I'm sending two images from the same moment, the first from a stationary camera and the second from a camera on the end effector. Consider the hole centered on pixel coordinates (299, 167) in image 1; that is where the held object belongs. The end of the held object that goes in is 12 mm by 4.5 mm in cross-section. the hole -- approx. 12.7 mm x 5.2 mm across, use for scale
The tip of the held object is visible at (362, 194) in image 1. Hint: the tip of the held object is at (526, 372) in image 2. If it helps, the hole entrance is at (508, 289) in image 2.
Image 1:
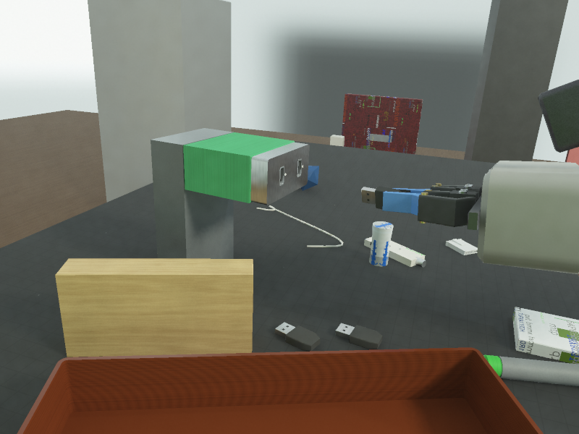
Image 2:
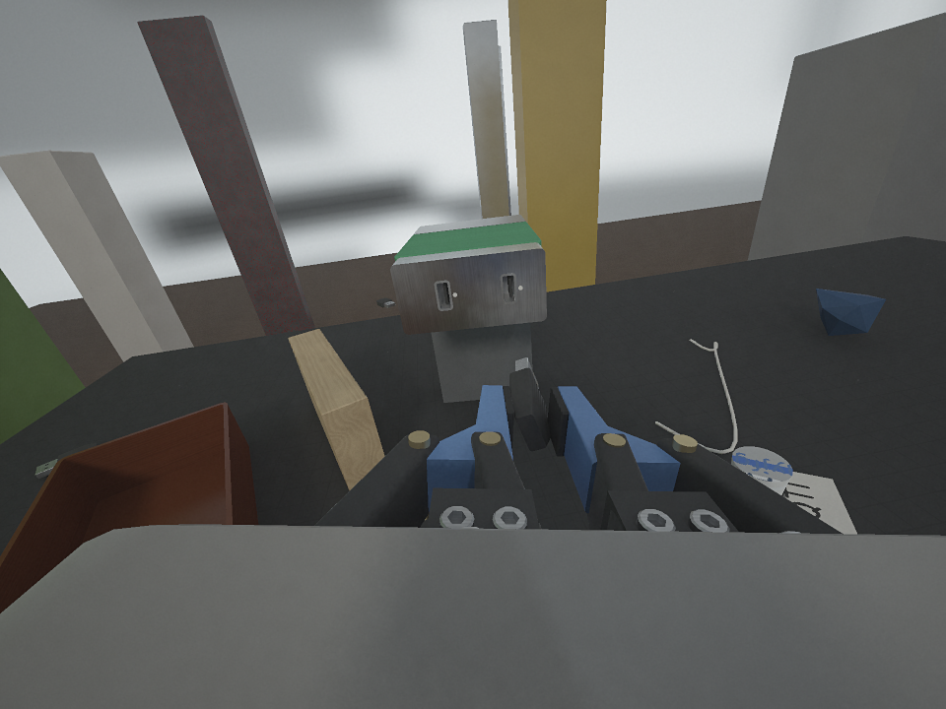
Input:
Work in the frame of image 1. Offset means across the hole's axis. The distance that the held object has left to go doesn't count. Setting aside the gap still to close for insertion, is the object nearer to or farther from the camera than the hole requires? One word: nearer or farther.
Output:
farther
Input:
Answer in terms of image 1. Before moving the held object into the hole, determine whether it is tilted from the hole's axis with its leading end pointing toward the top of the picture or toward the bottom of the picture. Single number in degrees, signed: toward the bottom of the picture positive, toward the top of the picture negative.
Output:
0
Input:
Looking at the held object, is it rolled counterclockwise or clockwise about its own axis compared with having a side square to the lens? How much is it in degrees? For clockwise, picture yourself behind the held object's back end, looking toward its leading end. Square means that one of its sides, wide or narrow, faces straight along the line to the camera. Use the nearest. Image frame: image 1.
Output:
Hard to tell from this view: probably between 9° counterclockwise and 40° counterclockwise. I'd look again from closer, or from another side.
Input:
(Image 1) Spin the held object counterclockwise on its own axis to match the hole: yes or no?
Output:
no
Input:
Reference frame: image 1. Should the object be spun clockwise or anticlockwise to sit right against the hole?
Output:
clockwise
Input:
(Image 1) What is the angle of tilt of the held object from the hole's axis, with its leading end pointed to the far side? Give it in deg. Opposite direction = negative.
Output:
5
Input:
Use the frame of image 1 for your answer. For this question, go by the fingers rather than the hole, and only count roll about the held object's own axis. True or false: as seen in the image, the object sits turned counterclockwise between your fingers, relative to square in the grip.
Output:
True
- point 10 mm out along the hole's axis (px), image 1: (310, 169)
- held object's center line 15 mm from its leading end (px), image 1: (380, 197)
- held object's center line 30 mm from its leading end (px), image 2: (530, 425)
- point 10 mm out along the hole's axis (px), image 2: (510, 295)
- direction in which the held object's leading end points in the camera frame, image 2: [0.09, -0.45, 0.89]
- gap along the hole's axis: 55.7 mm
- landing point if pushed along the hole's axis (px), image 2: (513, 314)
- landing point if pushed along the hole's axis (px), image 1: (299, 182)
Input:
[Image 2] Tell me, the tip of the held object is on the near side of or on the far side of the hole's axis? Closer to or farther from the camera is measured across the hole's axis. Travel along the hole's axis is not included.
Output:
far side
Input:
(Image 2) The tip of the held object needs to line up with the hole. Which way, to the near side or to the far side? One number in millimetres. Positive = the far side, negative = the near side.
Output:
-13.2
